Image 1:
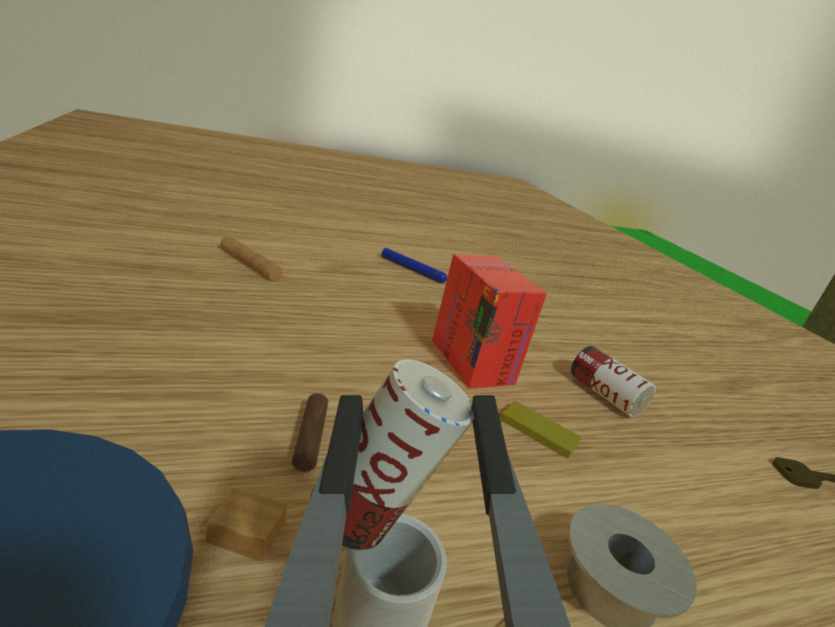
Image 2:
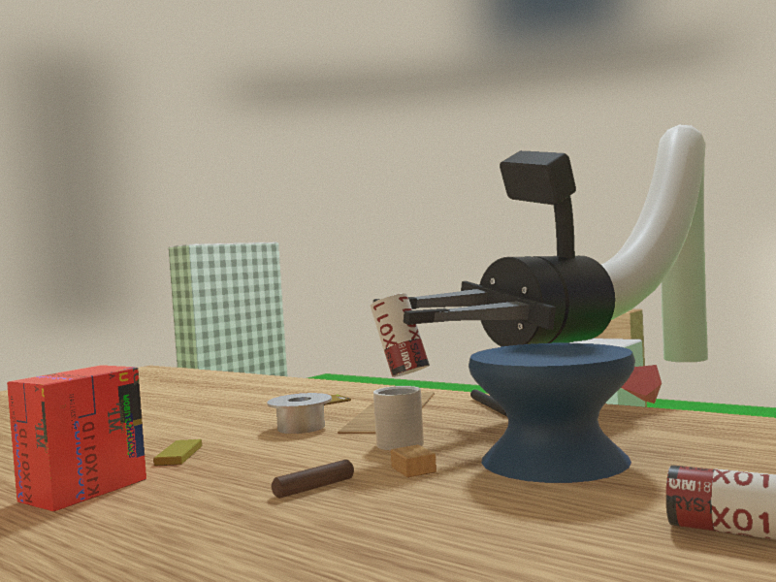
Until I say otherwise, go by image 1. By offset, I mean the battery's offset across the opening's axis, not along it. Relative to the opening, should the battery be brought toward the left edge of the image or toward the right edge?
It should be brought toward the right edge.
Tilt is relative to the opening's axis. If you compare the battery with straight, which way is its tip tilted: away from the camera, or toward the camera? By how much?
Toward the camera, 5.8 degrees
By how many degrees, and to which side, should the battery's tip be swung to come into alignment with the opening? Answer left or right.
19.2 degrees, right
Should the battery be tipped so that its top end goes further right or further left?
left
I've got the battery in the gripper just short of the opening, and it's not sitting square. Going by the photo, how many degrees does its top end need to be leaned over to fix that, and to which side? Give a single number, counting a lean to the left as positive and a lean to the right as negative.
19.2°
